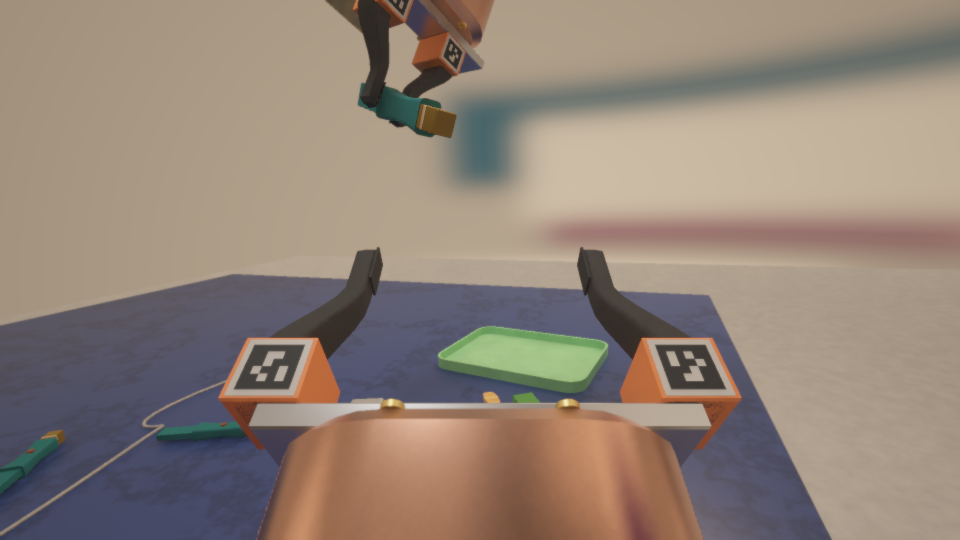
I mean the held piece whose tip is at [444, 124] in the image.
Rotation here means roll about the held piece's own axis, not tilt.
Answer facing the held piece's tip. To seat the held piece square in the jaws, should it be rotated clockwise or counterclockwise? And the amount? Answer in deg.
21° clockwise

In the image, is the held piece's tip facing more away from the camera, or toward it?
toward

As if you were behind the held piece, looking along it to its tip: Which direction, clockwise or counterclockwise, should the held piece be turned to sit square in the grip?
counterclockwise

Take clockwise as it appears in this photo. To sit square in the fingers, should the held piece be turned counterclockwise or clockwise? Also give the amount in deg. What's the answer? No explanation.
21° clockwise
